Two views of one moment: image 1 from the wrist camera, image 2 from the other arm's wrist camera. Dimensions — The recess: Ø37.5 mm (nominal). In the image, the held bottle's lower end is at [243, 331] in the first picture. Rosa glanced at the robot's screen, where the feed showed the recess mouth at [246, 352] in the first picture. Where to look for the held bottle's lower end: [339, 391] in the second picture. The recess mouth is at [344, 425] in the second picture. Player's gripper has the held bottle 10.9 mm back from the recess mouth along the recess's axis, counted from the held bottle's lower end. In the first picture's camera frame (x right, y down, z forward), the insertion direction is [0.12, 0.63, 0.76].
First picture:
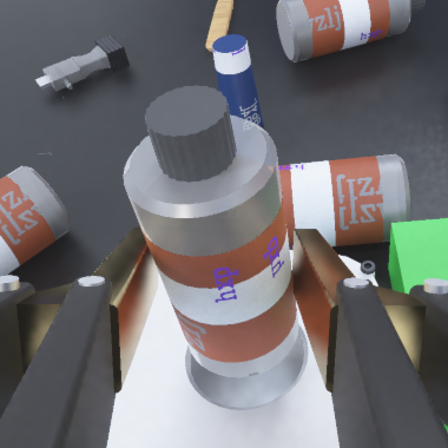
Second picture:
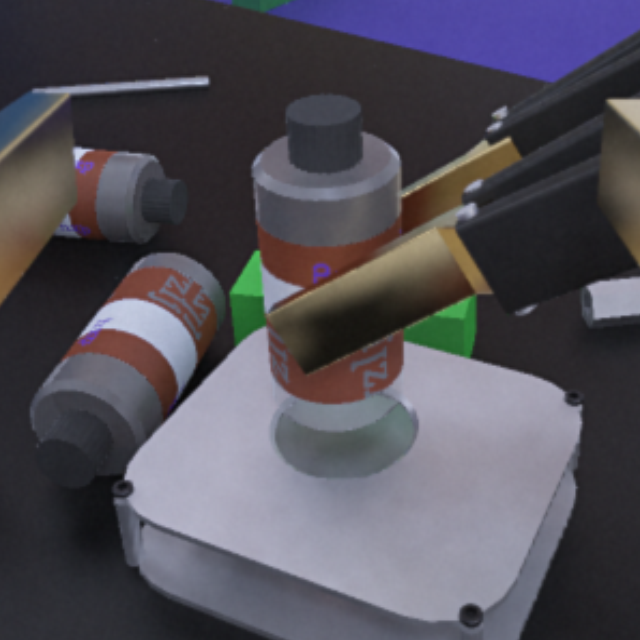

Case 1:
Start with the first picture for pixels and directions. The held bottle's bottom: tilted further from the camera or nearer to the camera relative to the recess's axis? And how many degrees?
0°
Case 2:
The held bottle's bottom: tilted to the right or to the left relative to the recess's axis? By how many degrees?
0°
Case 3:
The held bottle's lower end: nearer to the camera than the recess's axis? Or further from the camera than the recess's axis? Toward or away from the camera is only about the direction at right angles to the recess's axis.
further
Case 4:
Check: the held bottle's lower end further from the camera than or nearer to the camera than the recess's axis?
further
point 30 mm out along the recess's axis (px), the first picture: [231, 297]
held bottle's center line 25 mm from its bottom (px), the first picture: [230, 281]
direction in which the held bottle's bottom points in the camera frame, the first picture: [0.12, 0.63, 0.76]
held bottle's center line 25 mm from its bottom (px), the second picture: [334, 313]
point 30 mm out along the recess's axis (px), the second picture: [339, 335]
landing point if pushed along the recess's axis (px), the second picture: [340, 423]
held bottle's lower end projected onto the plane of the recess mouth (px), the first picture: [248, 349]
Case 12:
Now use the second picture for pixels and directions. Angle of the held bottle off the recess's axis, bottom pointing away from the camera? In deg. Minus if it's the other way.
0
